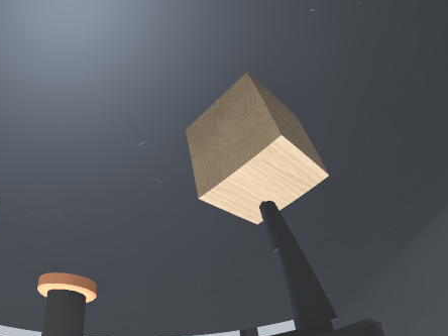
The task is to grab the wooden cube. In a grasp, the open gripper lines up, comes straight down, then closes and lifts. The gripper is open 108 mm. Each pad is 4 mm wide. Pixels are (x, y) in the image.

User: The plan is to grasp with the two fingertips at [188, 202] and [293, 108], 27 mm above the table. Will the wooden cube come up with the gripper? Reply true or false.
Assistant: true
